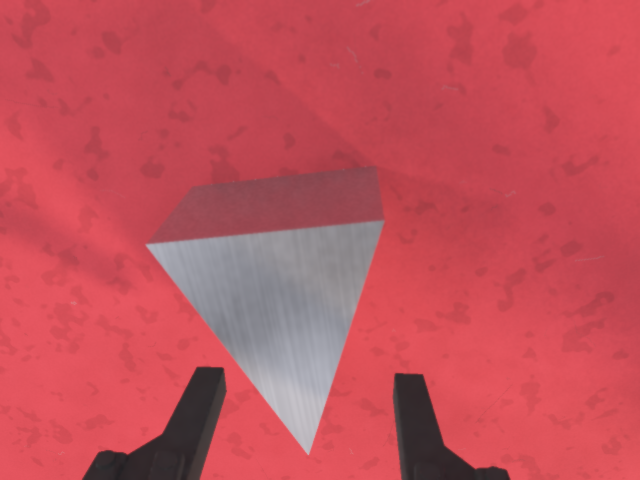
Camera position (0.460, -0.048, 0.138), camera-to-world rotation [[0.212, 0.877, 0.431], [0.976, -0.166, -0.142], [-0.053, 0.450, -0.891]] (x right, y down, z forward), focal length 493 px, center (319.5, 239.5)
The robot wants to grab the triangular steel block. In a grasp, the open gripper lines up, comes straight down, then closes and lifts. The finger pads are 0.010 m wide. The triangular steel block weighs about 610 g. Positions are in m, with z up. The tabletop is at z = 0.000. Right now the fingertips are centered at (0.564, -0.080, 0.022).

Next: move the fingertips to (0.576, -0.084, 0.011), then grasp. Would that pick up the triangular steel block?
No

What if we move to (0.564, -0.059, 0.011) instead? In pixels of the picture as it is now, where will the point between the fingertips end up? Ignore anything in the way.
(374, 349)

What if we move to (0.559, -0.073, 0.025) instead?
(329, 374)

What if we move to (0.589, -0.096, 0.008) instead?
(284, 412)

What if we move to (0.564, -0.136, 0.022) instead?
(141, 404)
